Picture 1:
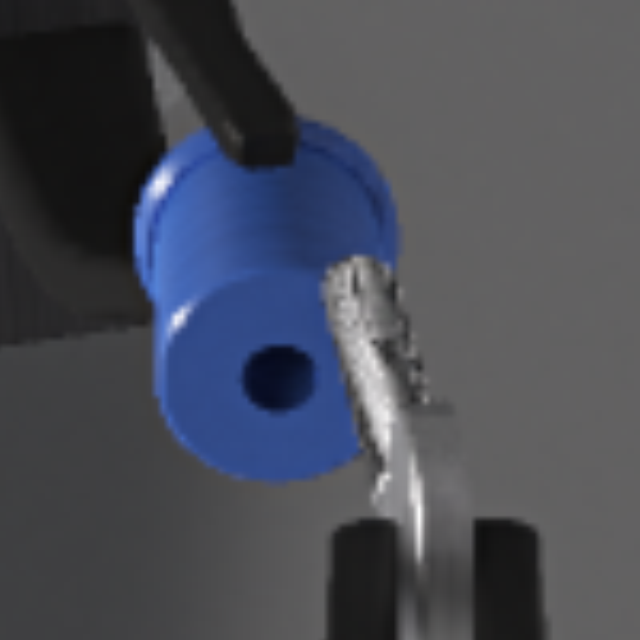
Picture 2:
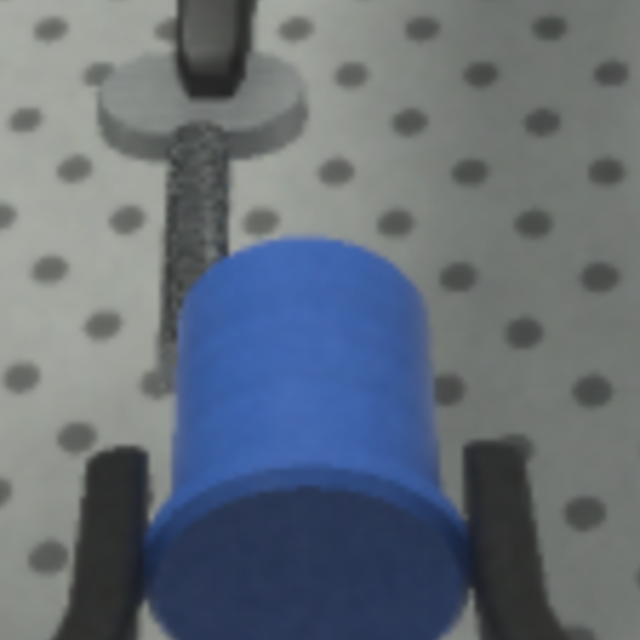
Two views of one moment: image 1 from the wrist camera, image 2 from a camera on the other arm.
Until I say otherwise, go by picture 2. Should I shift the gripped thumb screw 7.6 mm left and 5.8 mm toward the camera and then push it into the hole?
Not yet. That move goes the wrong way. Tilt the gripped thumb screw's tail end 3.0° toward the camera, pivoting on its tip. Move the gripped thumb screw 7.6 mm right and 5.8 mm toward the camera. Then slide it straight in.
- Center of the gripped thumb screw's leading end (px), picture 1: (357, 285)
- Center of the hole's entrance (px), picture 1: (279, 378)
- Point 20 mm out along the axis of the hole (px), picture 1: (294, 530)
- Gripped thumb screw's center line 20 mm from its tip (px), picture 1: (397, 430)
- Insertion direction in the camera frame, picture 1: [-0.11, -0.29, 0.95]
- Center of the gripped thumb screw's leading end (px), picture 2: (191, 370)
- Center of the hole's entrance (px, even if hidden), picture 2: (303, 330)
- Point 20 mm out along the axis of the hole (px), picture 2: (300, 150)
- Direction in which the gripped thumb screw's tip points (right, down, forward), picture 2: [0.01, 0.45, -0.89]
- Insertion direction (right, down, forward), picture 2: [0.00, 0.49, -0.87]
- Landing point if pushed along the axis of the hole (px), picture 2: (190, 391)
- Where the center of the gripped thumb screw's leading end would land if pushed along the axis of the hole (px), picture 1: (355, 271)
